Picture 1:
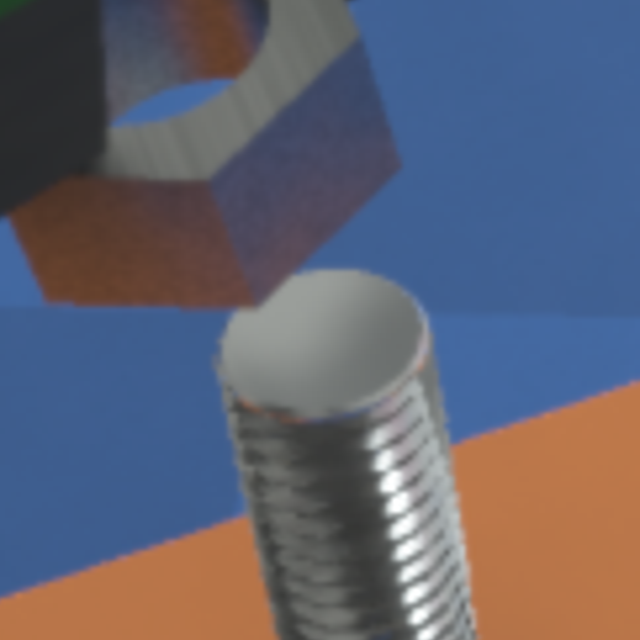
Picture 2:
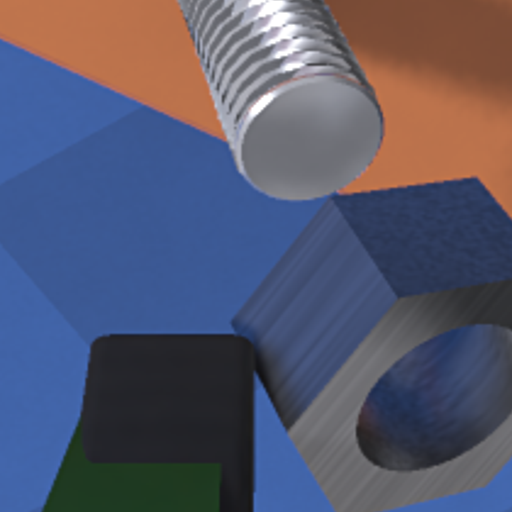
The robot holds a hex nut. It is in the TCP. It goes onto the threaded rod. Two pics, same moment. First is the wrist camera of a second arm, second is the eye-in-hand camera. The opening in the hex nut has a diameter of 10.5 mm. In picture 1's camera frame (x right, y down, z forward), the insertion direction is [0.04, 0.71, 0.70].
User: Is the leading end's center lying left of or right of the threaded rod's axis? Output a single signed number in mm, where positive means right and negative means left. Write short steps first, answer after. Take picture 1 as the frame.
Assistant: Leading end at (198, 168), threaded rod at (322, 337)
Gap along the axis ≈ 9.6 mm
Pushed straight on, it lands at (231, 326)
Its miss has a component of 86.9 px left
Scale that way ≈ 22.31 px/mm
Offset = 86.9 / 22.31 = 3.9 mm
Answer: -3.9
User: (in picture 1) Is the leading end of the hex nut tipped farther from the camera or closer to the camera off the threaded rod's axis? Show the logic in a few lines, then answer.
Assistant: If it were straight, the hex nut would be seen about 50° from end-on
It's seen about 45° from end-on
Its tail end leans 50 - 45 = 5° closer to the camera, so its leading end points farther from the camera
Answer: farther
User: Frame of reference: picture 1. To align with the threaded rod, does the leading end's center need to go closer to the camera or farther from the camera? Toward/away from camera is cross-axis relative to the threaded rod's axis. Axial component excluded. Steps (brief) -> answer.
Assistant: Picture 1: leading end at (198, 168), threaded rod at (322, 337)
Picture 2: leading end at (375, 293), threaded rod at (312, 142)
Let g be the gap along the axis, d the offset away from picture 1's camera, and s the offset to the right in picture 1
s ≈ -3.9 mm
In picture 1 it looks 8.2 mm out along the axis: 0.73 g + 0.69 d + 0.01 s = 8.2
In picture 2 it looks -0.2 mm across the axis (right is positive): -0.92 d - 0.39 s = -0.2
Solving: g = 9.5 mm, d = 1.9 mm
Answer: closer
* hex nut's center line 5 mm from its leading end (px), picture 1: (168, 89)
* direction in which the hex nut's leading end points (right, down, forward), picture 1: [0.13, 0.62, 0.77]
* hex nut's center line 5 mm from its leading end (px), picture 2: (415, 353)
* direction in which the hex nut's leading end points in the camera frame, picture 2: [-0.37, -0.50, 0.78]
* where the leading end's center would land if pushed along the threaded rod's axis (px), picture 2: (330, 191)
